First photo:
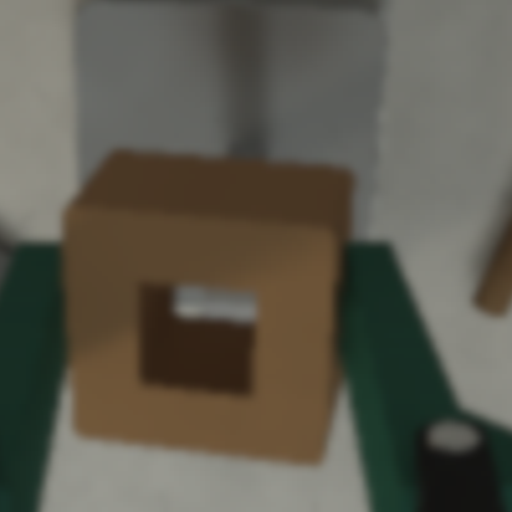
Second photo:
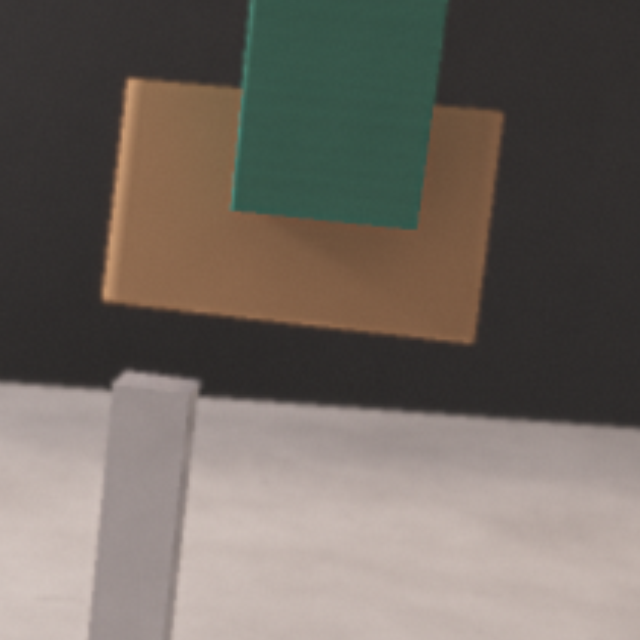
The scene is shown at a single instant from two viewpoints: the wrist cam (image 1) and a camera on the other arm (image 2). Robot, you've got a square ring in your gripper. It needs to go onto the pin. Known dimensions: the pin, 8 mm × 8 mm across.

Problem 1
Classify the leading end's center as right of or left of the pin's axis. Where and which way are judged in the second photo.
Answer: Right
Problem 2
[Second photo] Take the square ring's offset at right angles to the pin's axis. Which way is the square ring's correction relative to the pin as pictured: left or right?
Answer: Left
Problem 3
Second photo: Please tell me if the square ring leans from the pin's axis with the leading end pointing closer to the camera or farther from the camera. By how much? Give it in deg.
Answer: Closer, 8°
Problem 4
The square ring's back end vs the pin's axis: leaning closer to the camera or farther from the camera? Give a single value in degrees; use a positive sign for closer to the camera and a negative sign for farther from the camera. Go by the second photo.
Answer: -8
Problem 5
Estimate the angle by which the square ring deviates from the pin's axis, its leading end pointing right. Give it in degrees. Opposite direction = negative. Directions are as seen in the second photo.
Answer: -1
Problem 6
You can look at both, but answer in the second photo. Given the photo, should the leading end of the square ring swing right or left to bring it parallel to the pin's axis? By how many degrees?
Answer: Right, 1°
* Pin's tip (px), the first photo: (228, 326)
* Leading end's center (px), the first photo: (228, 270)
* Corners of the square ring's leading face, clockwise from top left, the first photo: (106, 146), (356, 166), (343, 388), (114, 363)
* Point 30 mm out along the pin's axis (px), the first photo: (216, 433)
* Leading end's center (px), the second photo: (293, 322)
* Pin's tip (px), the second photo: (156, 382)
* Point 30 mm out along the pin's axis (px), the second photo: (186, 92)
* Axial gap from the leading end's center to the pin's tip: 8.0 mm
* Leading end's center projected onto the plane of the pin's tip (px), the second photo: (284, 399)
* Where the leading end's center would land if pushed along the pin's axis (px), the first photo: (231, 247)
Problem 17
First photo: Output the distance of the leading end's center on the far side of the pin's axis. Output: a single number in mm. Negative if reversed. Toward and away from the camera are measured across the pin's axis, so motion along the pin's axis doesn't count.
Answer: -13.3
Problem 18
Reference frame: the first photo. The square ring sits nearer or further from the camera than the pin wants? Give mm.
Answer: Nearer, 13.3 mm.
